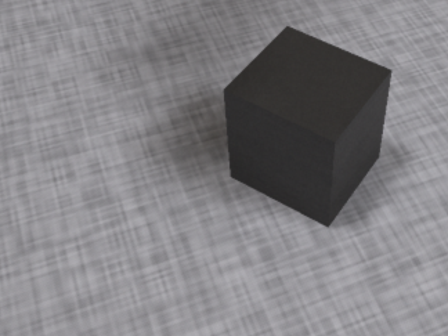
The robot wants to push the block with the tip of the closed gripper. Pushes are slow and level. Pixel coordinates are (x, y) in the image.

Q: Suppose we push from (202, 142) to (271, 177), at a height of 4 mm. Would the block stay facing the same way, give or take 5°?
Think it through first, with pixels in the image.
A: In the image, it goes mostly right.
The center of mass is at (307, 125). Projected to the push's height, it's at (306, 162).
The push's line passes below the center of mass.
Pushing right, below the center of mass, turns it counterclockwise.
Answer: No.
